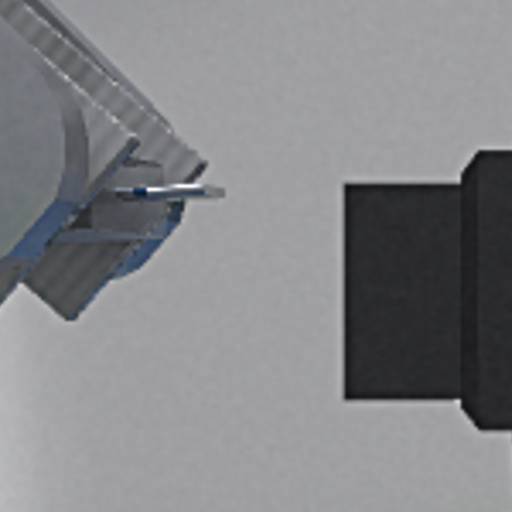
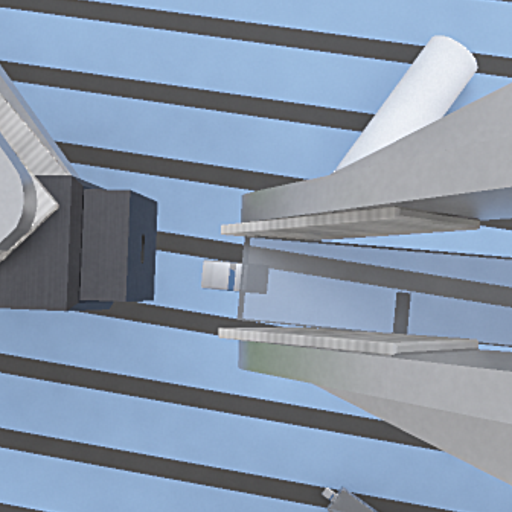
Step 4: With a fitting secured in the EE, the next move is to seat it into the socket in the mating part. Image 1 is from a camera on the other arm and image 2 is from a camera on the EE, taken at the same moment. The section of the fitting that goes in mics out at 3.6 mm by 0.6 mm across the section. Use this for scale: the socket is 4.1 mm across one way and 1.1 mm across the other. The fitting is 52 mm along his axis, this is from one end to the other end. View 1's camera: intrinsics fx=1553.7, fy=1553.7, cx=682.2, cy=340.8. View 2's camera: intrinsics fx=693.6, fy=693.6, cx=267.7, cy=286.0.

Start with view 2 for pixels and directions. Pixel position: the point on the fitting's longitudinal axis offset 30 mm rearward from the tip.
(448, 296)
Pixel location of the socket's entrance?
(142, 248)
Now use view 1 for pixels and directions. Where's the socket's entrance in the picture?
(373, 294)
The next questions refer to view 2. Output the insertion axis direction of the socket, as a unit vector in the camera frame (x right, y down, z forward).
[-0.99, -0.03, 0.16]
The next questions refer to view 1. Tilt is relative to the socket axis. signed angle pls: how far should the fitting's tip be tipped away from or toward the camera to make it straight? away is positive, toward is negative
+3°
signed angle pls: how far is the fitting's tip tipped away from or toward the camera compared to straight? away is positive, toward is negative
-3°
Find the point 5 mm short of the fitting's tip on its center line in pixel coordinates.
(132, 195)
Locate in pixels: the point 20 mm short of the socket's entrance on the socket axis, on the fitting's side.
(23, 295)
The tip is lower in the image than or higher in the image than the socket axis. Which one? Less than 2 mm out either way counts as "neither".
Higher
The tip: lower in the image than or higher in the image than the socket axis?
Higher
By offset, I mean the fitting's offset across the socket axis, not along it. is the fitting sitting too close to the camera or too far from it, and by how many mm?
too far from the camera, 4 mm
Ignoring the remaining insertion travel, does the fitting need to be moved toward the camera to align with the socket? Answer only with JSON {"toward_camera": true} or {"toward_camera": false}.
{"toward_camera": true}
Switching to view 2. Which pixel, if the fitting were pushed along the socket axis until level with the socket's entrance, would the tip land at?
(125, 271)
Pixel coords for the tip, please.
(202, 273)
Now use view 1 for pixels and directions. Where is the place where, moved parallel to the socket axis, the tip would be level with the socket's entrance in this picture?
(384, 190)
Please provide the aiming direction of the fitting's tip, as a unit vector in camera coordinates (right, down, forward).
[1.00, -0.04, -0.08]
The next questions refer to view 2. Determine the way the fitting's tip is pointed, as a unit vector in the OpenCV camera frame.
[-0.99, -0.09, 0.12]
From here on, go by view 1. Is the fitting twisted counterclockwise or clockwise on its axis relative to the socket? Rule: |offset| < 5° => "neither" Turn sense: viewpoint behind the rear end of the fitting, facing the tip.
neither
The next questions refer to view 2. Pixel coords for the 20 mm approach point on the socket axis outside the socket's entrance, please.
(289, 252)
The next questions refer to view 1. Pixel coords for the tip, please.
(215, 191)
